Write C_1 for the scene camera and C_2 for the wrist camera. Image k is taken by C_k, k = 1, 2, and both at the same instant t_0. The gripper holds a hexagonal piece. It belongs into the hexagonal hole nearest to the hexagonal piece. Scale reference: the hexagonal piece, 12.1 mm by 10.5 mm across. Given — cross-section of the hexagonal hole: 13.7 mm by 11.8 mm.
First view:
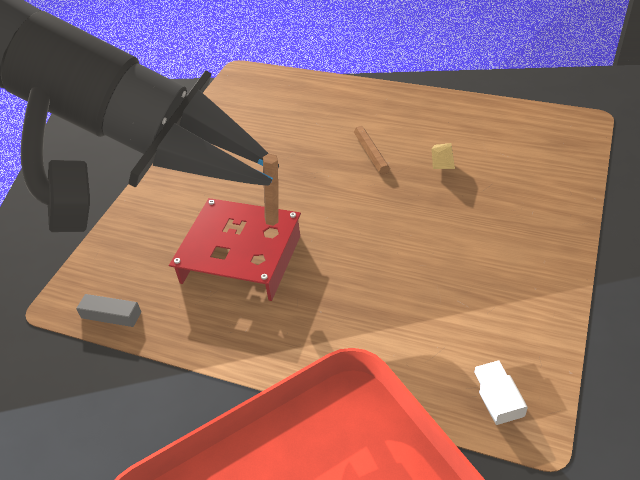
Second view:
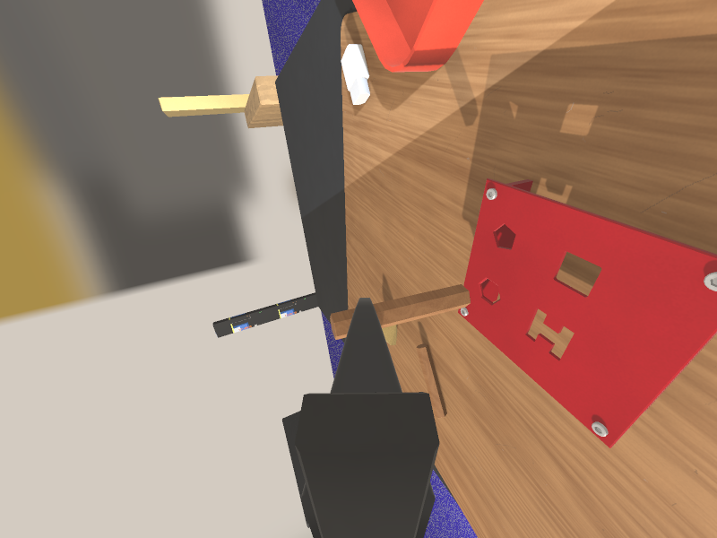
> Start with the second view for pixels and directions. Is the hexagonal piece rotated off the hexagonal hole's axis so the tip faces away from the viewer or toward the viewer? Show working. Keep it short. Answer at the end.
Tip at (463,295)
50 mm back along its center line: (370,317)
If it were straight, that would be at (376,327)
The difference has a component of 2.6 px away from the viewer
At about 0.74 px/mm, that's 2.6 / 0.74 = 3.5 mm
Its tail end leans asin(3.5 / 50) = 4° that way, so its tip points toward the viewer
Answer: toward
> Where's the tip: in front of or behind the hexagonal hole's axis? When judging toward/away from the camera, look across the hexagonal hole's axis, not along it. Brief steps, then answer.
The second view: tip at (463,295), hexagonal hole at (488,291)
The first view: tip at (271,220), hexagonal hole at (271,232)
Let g be the gap along the axis, d the offset away from the second view's camera, and s the offset downward in the second view
s ≈ -2.4 mm
In the second view it looks 11.6 mm out along the axis: 0.75 g + 0.66 d + 0.01 s = 11.6
In the first view it looks 2.2 mm across the axis (right is positive): 0.92 d - 0.38 s = 2.2
Solving: g = 14.3 mm, d = 1.4 mm
Answer: behind
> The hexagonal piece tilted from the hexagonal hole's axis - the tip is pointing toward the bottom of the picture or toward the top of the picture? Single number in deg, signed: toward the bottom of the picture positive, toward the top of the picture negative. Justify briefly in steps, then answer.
Tip at (463,295)
50 mm back along its center line: (370,317)
If it were straight, that would be at (376,327)
The difference has a component of 11.1 px toward the top of the picture
At about 2.25 px/mm, that's 11.1 / 2.25 = 4.9 mm
Its tail end leans asin(4.9 / 50) = 6° that way, so its tip points toward the bottom of the picture
Answer: 6
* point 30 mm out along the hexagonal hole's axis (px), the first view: (266,206)
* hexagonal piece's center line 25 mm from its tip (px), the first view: (271,199)
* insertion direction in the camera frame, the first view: [0.07, 0.69, 0.72]
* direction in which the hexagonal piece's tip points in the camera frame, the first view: [-0.04, 0.66, 0.75]
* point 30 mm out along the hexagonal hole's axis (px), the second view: (442,308)
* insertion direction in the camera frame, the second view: [0.90, -0.25, 0.35]
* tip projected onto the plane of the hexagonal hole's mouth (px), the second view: (485,287)
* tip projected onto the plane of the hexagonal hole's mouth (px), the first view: (273,233)
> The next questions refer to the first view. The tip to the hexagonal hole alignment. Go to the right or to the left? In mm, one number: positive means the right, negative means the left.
-2.2
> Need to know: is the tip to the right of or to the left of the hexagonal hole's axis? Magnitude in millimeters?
2.2 mm right
